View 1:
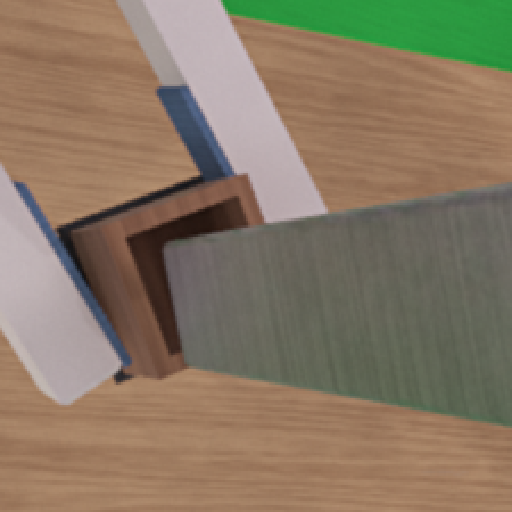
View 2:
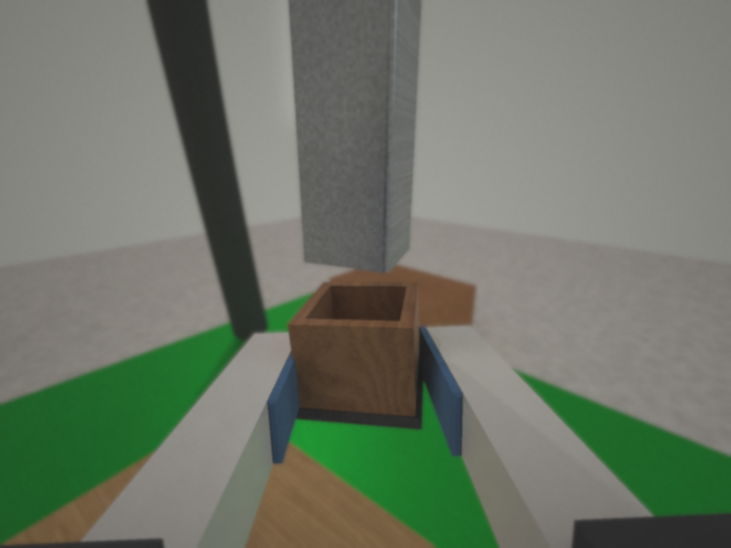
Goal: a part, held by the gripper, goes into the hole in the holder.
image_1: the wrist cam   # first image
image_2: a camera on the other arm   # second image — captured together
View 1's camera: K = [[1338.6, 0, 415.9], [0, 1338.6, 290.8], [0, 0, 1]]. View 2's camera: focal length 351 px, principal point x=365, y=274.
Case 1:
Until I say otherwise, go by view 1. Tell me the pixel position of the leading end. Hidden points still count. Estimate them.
x=235, y=294
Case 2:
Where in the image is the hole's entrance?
x=204, y=274
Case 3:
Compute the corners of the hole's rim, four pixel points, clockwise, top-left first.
x=124, y=237, x=238, y=194, x=280, y=309, x=170, y=356
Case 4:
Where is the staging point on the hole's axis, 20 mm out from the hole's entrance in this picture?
x=248, y=272
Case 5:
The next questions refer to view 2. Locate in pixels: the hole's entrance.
x=360, y=300
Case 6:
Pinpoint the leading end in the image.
x=359, y=254
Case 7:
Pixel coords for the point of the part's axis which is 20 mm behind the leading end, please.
x=359, y=166
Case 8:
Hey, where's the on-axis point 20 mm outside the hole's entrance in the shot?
x=355, y=216
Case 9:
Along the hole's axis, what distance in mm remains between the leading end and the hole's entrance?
10.5 mm
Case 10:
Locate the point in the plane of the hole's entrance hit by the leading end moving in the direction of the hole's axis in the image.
x=362, y=295
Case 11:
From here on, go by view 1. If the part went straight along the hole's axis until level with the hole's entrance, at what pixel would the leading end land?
x=213, y=294
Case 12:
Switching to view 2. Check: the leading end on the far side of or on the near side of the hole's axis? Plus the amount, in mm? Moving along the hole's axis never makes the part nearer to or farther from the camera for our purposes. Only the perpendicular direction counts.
3.5 mm to the far side
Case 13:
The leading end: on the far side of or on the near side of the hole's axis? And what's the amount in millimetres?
3.5 mm to the far side
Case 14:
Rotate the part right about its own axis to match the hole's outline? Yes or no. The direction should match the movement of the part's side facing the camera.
Yes
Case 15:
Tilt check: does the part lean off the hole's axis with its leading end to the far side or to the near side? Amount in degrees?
2 degrees to the far side
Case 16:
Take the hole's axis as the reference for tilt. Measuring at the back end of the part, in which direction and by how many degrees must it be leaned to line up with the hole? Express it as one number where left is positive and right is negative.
+3°
